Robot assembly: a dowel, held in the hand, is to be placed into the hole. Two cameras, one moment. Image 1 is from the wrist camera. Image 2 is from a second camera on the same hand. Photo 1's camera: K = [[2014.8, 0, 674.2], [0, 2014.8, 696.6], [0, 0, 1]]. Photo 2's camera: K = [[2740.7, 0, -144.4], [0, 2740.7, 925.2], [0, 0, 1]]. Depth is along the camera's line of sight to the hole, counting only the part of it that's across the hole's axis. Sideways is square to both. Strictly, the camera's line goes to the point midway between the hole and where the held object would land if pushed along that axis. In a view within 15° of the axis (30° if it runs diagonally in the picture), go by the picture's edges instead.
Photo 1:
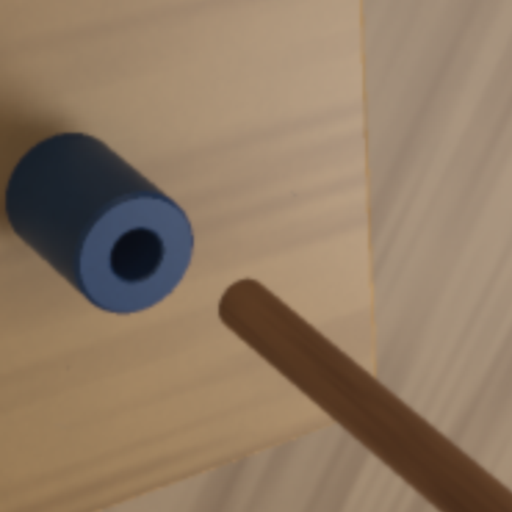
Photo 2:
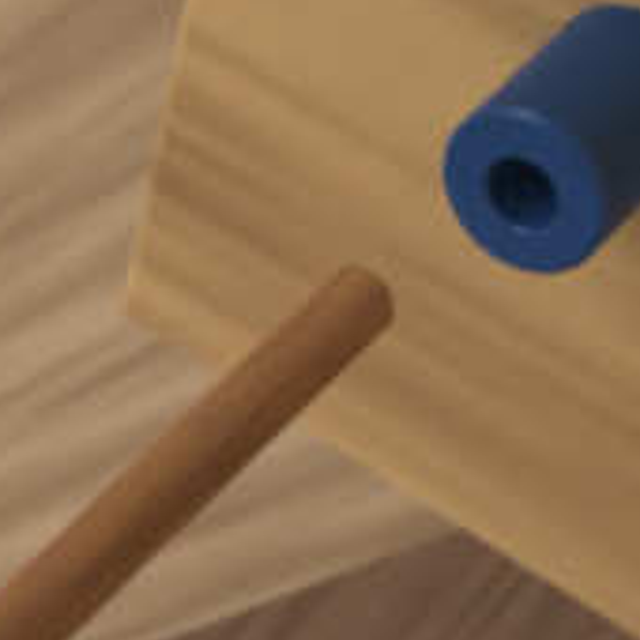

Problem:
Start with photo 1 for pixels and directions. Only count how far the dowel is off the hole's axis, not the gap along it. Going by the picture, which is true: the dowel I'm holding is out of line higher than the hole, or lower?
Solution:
higher
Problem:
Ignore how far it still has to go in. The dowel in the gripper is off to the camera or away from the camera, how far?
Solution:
Away from the camera, 0.8 mm.
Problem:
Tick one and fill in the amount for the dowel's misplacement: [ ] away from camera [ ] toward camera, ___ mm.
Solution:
Away from camera, 0.8 mm
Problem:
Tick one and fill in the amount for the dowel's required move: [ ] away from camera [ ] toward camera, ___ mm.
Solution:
Toward camera, 0.8 mm
